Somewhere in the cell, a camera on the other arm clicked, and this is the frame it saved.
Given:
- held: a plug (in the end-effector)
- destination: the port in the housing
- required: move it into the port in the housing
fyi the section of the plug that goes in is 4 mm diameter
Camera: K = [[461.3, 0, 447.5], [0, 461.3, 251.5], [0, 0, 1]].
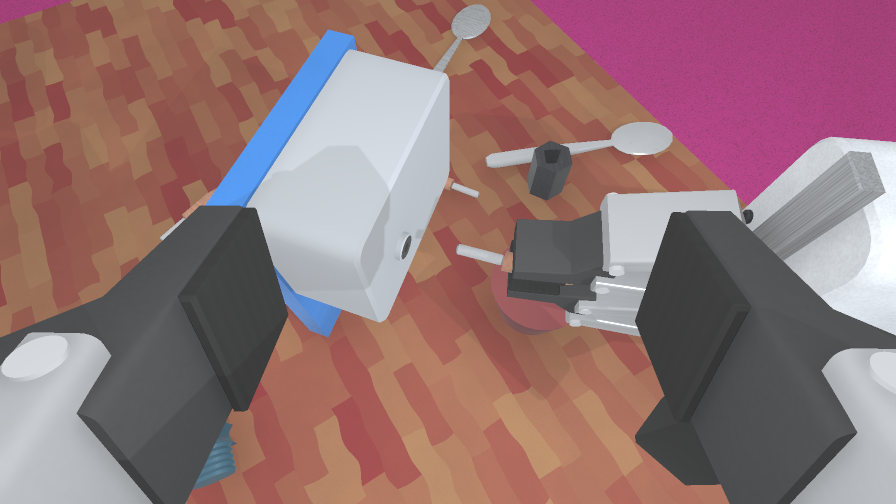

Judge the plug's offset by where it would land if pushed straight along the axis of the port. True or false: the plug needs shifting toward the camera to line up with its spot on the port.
False
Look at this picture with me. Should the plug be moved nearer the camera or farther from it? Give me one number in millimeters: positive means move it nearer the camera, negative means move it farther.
-3 mm
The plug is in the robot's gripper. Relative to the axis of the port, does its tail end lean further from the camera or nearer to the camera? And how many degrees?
2° further
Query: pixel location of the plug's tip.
[456, 248]
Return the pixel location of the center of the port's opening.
[406, 247]
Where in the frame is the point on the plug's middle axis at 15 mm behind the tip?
[495, 258]
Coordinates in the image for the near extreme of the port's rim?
[405, 247]
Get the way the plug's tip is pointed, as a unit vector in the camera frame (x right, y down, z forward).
[-0.96, -0.25, 0.13]
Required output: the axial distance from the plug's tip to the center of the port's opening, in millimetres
19
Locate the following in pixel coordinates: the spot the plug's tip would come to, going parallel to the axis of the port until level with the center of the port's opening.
[409, 233]
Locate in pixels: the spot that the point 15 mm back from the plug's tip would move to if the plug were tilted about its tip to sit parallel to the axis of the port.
[495, 260]
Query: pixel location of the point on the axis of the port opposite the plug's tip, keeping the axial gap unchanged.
[453, 262]
